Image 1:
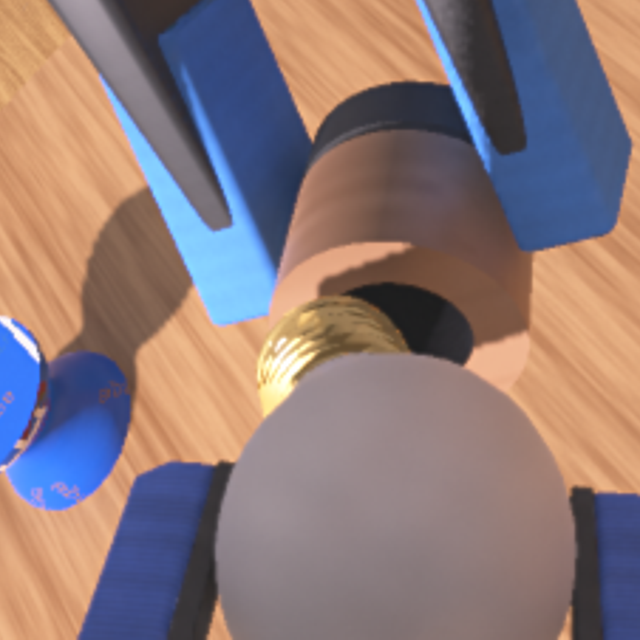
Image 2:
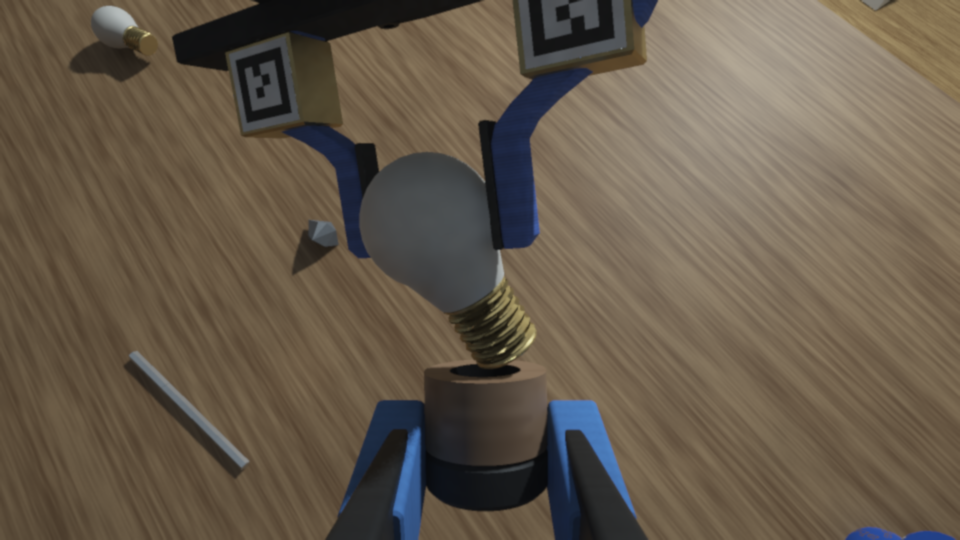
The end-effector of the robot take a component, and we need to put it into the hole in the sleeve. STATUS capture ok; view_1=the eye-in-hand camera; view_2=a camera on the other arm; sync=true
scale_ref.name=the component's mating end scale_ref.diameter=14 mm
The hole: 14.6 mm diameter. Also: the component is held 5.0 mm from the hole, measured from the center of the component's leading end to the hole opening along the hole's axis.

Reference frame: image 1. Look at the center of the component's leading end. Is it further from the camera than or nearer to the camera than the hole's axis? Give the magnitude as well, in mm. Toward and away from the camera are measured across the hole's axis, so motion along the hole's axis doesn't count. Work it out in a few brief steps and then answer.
Image 1: leading end at (330, 365), hole at (397, 335)
Image 2: leading end at (507, 347), hole at (485, 369)
Let g be the gap along the axis, d the offset away from image 1's camera, and s the offset to the right in image 1
s ≈ -5.7 mm
In image 1 it looks 3.5 mm out along the axis: 0.78 g + 0.63 d + 0.02 s = 3.5
In image 2 it looks 4.2 mm out along the axis: 0.98 g + 0.16 d + 0.11 s = 4.2
Solving: g = 5.0 mm, d = -0.5 mm
=> Nearer, 0.5 mm
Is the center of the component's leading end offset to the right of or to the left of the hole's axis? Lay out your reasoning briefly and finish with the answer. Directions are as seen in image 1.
Leading end at (330, 365), hole at (397, 335)
Gap along the axis ≈ 5.0 mm
Pushed straight in, it lands at (339, 322)
Its miss has a component of 59.7 px to the left
Scale that way ≈ 10.55 px/mm
Offset = 59.7 / 10.55 = 5.7 mm
=> Left
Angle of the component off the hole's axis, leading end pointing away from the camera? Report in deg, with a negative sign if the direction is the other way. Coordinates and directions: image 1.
31
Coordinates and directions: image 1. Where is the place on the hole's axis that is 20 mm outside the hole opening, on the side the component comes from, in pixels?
(367, 533)
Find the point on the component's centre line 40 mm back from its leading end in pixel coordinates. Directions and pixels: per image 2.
(398, 171)
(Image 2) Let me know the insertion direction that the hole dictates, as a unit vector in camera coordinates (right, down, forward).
[0.02, 1.00, 0.01]
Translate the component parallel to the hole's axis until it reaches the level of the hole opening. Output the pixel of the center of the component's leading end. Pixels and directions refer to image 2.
(507, 372)
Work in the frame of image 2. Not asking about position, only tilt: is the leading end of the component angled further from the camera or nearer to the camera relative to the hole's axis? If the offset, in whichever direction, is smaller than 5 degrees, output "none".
Further
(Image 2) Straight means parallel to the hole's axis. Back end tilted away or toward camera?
toward
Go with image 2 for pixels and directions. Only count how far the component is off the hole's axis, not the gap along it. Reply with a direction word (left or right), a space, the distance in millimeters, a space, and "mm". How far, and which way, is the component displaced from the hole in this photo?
right 4.5 mm
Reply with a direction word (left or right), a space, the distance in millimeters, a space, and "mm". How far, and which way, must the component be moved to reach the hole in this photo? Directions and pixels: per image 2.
left 4.5 mm
